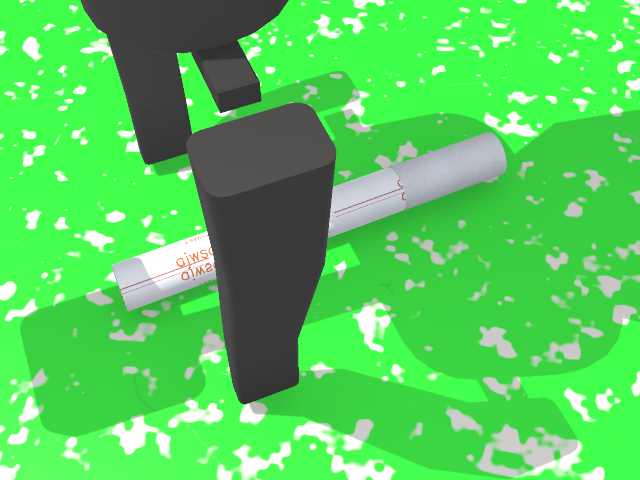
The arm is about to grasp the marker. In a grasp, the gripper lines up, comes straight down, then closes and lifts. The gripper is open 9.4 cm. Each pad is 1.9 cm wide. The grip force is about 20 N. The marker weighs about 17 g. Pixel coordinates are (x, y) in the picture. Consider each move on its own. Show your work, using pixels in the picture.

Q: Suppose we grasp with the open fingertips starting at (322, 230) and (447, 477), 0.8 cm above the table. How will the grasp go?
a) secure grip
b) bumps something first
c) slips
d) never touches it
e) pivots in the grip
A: Way in: a finger hits the marker at (341, 194).
Answer: b

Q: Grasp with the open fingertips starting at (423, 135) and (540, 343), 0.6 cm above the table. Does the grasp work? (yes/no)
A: Way in: clear.
The fingers overlap it by 1.0 cm from their tips.
Width at the pads: 1.7 cm
Once gripped, the pads press on it head-on.
Weight: about 17 g
Center of mass: (317, 216), 5.0 cm horizontally from the middle of where it's gripped
The pads can hold that.
Answer: yes

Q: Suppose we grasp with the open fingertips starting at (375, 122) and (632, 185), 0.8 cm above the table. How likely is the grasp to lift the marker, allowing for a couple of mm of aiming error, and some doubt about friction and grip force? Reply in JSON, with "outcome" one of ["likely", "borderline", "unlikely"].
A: Way in: clear.
The fingers overlap it by 0.8 cm from their tips.
They only catch its edge, so the first finger pushes it aside.
Answer: {"outcome": "unlikely"}

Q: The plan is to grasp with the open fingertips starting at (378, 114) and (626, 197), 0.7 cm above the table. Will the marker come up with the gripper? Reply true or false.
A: Way in: clear.
The fingers overlap it by 0.9 cm from their tips.
They meet a corner or a slope.
That's too steep for friction to hold.
Answer: false

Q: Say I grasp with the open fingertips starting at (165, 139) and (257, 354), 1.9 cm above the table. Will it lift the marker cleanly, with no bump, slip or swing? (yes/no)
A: Way in: clear.
Between the pads: nothing. They close 0.2 cm short of it.
Answer: no

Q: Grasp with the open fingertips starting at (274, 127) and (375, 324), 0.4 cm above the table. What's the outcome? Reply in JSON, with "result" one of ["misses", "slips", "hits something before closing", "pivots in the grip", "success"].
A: Way in: clear.
The fingers overlap it by 1.2 cm from their tips.
Width at the pads: 1.6 cm
Once gripped, the pads press on it head-on.
Weight: about 17 g
Center of mass: (317, 216), 0.2 cm horizontally from the middle of where it's gripped
The pads can hold that.
Answer: {"result": "success"}

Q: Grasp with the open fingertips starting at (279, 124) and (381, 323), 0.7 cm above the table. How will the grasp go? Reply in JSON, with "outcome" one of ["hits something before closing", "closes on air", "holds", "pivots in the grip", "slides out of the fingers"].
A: Way in: clear.
The fingers overlap it by 1.0 cm from their tips.
Width at the pads: 1.6 cm
Once gripped, the pads press on it head-on.
Weight: about 17 g
Center of mass: (317, 216), 0.3 cm horizontally from the middle of where it's gripped
The pads can hold that.
Answer: {"outcome": "holds"}

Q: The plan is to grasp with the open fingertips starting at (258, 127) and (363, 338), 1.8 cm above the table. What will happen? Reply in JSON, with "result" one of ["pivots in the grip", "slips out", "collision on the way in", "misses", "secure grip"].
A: Way in: clear.
Between the pads: nothing. They close 0.2 cm short of it.
Answer: {"result": "misses"}
